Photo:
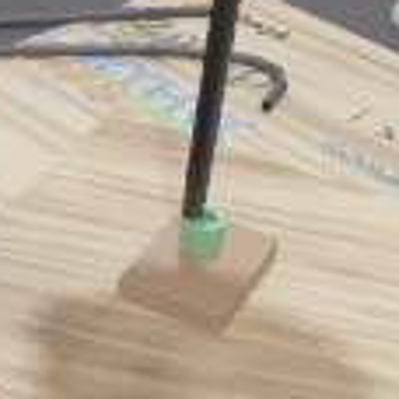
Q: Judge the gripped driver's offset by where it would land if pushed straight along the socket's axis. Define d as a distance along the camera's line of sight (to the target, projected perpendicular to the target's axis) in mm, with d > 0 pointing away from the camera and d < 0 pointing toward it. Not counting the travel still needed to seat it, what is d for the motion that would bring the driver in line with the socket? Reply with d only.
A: 3.3
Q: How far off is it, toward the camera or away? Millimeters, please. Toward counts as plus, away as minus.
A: +3.3 mm
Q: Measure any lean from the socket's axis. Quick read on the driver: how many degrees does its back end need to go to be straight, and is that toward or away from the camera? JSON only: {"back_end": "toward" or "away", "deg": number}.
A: {"back_end": "toward", "deg": 6}
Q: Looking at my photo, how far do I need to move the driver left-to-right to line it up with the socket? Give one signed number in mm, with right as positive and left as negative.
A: +3.7 mm
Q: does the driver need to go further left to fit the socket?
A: no
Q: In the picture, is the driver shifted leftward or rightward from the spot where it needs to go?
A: It's shifted leftward.
